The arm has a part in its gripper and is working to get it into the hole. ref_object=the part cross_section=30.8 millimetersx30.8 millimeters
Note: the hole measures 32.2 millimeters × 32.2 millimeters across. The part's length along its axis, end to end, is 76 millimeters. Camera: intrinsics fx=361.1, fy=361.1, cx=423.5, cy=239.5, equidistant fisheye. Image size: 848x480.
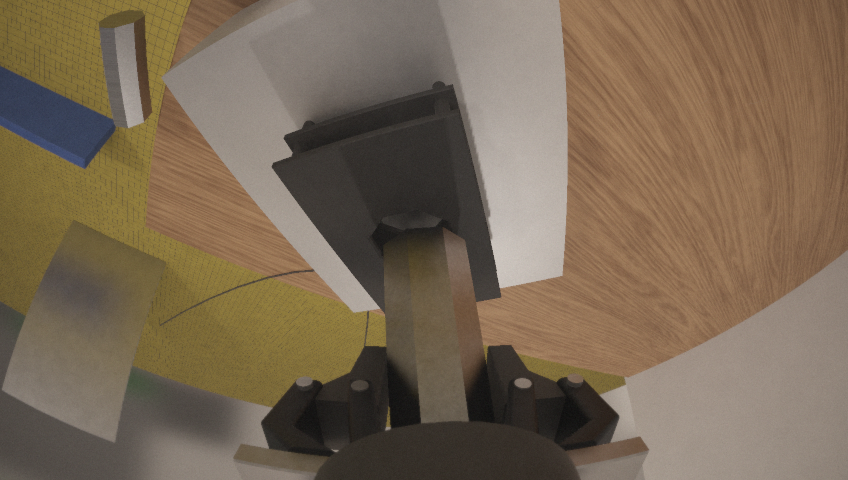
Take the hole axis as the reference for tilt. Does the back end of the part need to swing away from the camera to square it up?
No
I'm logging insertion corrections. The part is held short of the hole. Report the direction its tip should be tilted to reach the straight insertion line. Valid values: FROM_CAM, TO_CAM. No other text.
FROM_CAM
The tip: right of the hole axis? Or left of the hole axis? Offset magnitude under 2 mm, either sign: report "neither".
Right
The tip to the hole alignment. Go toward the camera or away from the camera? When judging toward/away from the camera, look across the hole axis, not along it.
Away
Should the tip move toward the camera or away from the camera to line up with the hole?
Away
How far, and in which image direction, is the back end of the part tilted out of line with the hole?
3° to the right
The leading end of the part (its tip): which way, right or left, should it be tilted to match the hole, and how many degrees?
Right, 3°
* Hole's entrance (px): x=412, y=241
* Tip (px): x=424, y=252
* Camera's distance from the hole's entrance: 14.7 cm
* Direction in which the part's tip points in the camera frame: [-0.08, -0.80, 0.59]
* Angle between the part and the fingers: 40°
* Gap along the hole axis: 7.7 mm
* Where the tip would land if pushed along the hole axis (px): x=423, y=236
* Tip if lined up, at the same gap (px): x=412, y=256
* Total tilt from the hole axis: 3°
